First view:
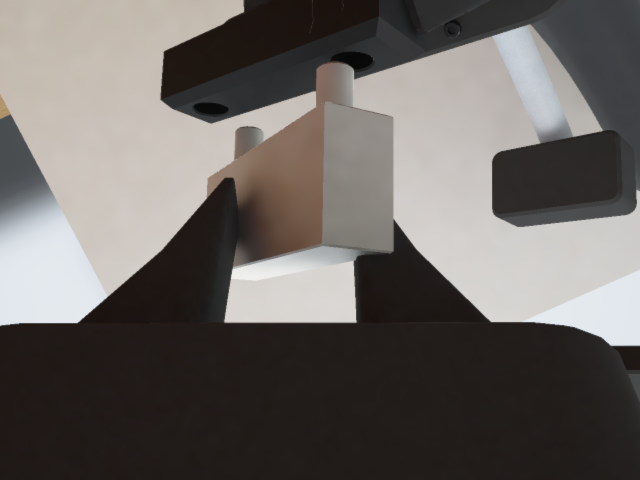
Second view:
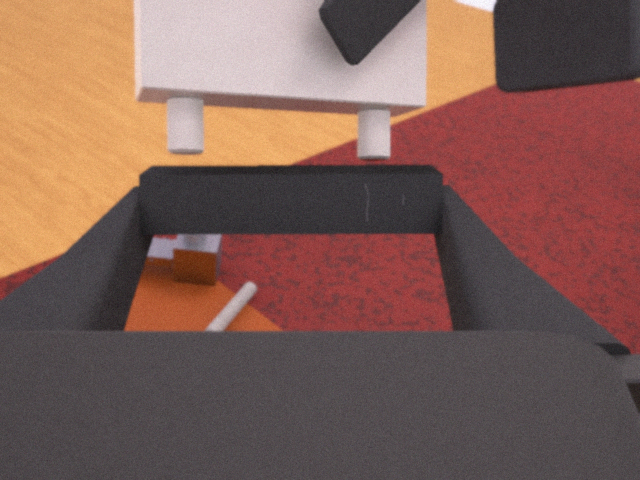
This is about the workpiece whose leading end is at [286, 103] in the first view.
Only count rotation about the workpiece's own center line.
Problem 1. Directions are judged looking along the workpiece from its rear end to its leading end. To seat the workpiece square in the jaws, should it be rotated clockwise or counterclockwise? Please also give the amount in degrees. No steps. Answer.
Counterclockwise, 30°

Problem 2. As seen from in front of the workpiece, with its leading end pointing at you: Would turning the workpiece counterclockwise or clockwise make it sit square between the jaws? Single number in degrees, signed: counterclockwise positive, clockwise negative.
-30

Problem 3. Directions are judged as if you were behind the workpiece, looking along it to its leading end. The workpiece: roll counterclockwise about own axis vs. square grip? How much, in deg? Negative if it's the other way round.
-30

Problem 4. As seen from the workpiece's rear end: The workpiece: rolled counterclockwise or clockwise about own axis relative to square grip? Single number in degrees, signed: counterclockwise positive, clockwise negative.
-30
